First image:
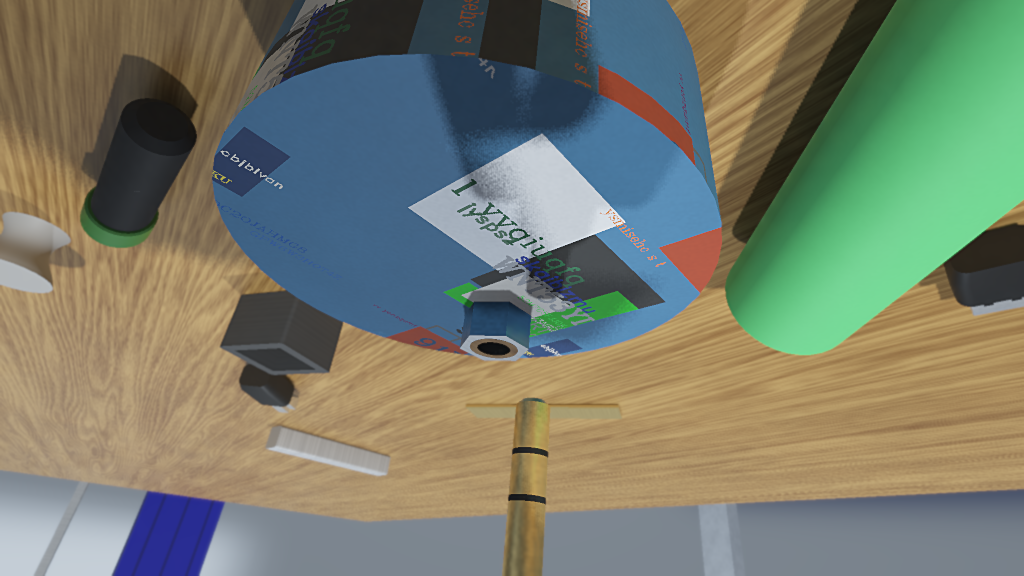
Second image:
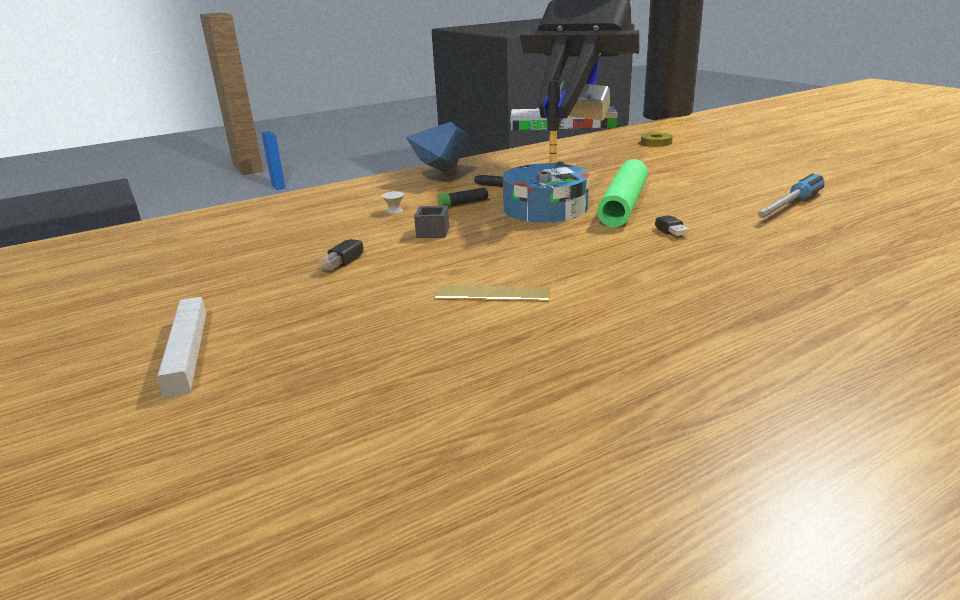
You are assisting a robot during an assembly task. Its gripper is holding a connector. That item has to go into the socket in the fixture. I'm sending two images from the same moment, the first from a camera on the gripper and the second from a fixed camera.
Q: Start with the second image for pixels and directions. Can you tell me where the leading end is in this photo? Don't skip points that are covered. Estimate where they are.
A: [553, 162]
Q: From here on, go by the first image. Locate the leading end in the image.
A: [533, 401]
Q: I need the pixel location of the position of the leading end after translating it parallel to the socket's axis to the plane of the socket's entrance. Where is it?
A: [536, 351]
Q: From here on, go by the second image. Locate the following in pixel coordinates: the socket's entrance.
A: [544, 173]
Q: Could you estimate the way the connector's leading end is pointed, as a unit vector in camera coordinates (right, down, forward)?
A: [0.04, 0.89, 0.46]
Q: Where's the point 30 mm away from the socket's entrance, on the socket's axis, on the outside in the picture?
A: [544, 140]
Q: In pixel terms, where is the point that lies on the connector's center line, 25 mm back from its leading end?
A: [553, 135]
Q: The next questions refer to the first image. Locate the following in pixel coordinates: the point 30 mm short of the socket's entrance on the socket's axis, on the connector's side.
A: [474, 515]
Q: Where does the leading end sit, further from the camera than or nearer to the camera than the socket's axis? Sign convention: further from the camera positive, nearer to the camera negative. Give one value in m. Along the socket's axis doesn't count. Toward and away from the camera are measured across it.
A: 0.000
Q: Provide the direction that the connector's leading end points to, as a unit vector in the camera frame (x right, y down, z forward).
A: [0.09, -0.86, 0.50]
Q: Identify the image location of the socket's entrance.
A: [493, 348]
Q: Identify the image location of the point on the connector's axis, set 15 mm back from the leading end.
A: [527, 487]
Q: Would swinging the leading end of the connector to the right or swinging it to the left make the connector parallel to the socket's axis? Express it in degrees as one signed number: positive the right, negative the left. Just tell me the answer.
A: 0
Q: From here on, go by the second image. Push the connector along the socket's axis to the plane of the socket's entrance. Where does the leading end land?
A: [553, 173]
